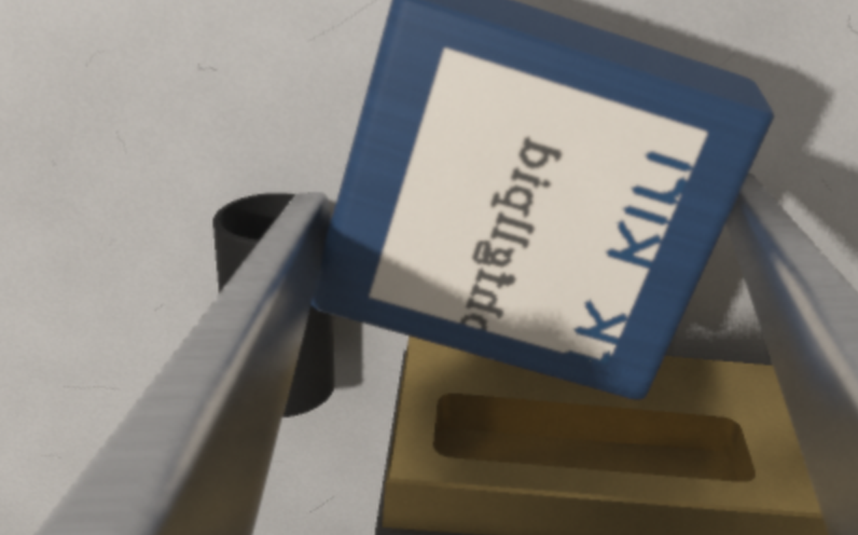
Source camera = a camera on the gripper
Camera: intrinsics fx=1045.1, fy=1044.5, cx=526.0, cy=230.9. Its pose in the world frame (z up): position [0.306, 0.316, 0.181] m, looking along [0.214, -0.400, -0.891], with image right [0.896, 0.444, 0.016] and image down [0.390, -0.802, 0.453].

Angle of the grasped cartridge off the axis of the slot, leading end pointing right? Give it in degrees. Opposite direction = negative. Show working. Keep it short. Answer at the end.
Leading end at [482, 329]
30 mm back along its center line: [543, 161]
If it were straight, that would be at [503, 154]
The difference has a component of 40.5 px right
At about 6.88 px/mm, that's 40.5 / 6.88 = 5.9 mm
Its rear end leans asin(5.9 / 30) = 11° that way, so its leading end points left
Answer: -11
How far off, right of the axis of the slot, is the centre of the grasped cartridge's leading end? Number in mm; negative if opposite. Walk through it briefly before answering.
Leading end at [482, 329], slot at [593, 436]
Gap along the axis ≈ 22.9 mm
Pushed straight in, it lands at [469, 444]
Its miss has a component of 121.4 px left
Scale that way ≈ 5.87 px/mm
Offset = 121.4 / 5.87 = 20.7 mm
Answer: -20.7
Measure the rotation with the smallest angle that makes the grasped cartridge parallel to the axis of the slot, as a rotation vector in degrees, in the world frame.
[1, 0, 11]
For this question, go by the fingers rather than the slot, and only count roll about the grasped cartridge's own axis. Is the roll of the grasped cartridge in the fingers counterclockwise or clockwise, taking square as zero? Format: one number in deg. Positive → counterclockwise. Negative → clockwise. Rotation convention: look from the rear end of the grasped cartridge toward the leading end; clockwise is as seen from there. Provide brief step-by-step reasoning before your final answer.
Across its leading end, its midline runs from [320, 282] to [639, 374]
Square in the fingers, that would run from [319, 284] to [638, 371]
So it's rolled about 1° clockwise
Answer: -1
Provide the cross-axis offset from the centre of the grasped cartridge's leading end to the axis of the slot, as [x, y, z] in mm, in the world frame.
[20.2, 7.2, -5.3]
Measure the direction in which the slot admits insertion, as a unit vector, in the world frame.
[0.34, -0.94, 0.00]
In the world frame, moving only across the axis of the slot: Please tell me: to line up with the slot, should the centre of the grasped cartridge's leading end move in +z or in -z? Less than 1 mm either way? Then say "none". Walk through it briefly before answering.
Move right ≈ 20.7 mm, along [0.94, 0.33, 0.11]
Move away from the camera ≈ 7.7 mm, along [0.11, 0.04, -0.99]
z: 20.7 × 0.11 + 7.7 × -0.99 = -5.3 mm
Answer: -z
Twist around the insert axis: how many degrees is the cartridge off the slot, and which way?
2°, clockwise
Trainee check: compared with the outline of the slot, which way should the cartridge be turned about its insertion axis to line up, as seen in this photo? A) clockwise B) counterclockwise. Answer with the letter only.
B
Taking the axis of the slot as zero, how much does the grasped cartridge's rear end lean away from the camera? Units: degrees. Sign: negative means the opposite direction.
2
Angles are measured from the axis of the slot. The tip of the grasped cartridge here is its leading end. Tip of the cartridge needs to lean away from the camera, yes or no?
Yes
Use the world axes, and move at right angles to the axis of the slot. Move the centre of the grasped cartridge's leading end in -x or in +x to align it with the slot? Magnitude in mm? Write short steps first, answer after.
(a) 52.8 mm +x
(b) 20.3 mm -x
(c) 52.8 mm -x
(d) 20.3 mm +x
Move right ≈ 20.7 mm, along [0.94, 0.33, 0.11]
Move away from the camera ≈ 7.7 mm, along [0.11, 0.04, -0.99]
x: 20.7 × 0.94 + 7.7 × 0.11 = 20.3 mm
Answer: d
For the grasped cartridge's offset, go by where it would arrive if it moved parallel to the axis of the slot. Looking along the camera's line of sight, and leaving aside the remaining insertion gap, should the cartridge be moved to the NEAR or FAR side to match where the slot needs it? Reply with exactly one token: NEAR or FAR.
FAR
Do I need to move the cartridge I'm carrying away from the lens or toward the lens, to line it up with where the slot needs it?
I need to move it away from the lens.
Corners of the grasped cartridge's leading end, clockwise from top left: [329, 259], [635, 347], [643, 402], [310, 308]
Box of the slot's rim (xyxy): [431, 391, 759, 483]
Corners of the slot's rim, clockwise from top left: [438, 391], [738, 418], [759, 483], [431, 456]
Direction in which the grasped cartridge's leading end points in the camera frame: [-0.31, 0.85, 0.42]
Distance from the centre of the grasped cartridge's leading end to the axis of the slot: 22.1 mm
